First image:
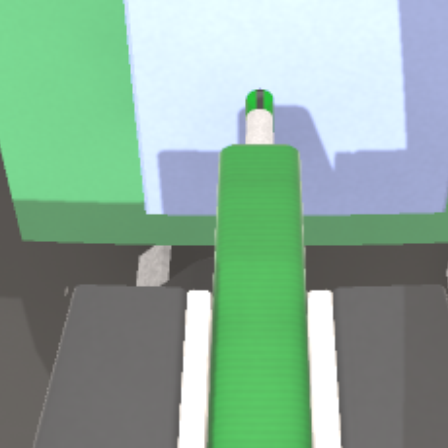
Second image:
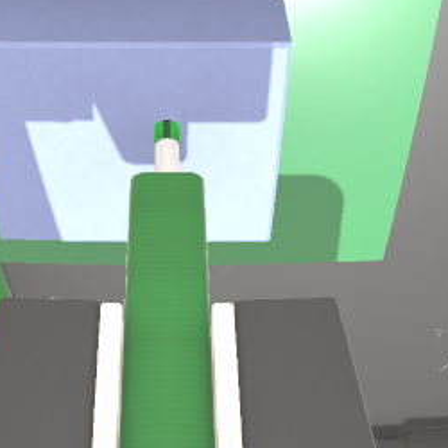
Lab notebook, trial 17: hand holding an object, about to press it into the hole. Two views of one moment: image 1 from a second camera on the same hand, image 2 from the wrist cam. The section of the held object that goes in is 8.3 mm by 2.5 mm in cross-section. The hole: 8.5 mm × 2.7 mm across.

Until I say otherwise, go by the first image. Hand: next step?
It's lined up and straight, so slide it straight in.
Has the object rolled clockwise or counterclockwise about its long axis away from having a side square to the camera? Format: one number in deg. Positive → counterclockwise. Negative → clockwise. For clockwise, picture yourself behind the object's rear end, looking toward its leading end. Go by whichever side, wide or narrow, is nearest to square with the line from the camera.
0.0
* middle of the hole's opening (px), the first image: (259, 122)
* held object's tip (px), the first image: (259, 139)
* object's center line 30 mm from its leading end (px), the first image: (259, 410)
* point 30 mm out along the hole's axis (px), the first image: (260, 383)
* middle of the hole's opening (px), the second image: (166, 149)
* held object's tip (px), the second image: (167, 166)
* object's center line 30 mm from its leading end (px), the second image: (167, 418)
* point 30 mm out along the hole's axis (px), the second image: (166, 393)
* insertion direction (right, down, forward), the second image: [0.00, -0.55, 0.83]
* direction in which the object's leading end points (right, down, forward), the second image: [0.00, -0.55, 0.83]
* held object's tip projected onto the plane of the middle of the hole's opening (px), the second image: (167, 149)
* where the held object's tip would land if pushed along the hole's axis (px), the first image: (259, 122)
